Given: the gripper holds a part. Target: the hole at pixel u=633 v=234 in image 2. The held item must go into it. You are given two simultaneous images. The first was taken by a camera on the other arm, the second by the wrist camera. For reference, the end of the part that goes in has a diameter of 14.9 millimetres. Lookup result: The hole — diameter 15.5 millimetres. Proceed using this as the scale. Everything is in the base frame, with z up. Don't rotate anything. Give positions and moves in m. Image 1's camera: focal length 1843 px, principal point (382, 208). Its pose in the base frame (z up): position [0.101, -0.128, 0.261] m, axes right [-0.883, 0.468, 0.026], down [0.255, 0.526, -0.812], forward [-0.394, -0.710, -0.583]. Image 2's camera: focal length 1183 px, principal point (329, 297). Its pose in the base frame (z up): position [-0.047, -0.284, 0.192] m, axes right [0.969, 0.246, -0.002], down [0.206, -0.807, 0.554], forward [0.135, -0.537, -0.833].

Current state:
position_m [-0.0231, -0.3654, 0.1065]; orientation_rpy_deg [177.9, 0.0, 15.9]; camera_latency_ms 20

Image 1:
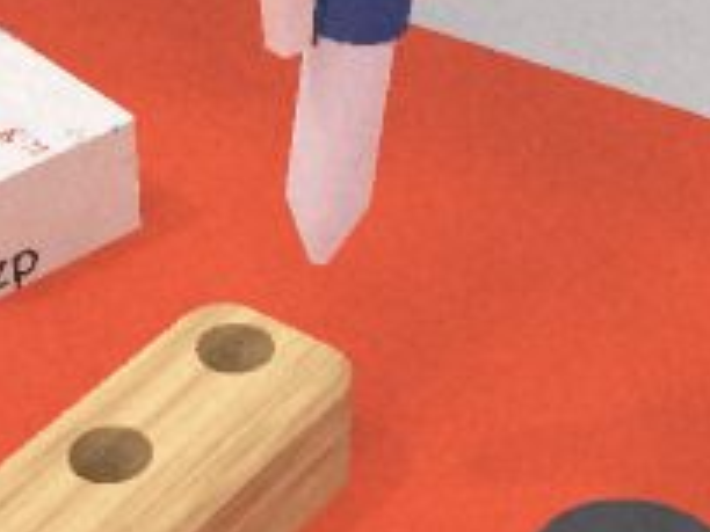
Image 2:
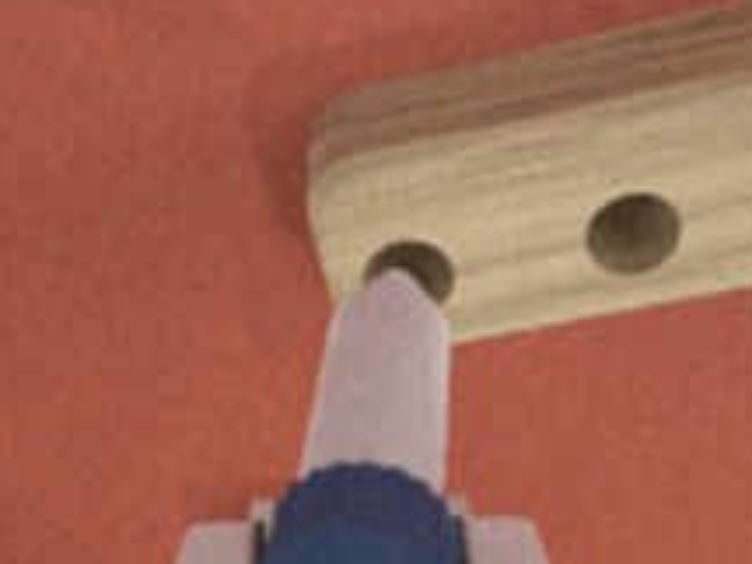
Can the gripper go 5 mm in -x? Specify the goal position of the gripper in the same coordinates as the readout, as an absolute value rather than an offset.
[-0.0281, -0.3654, 0.1065]
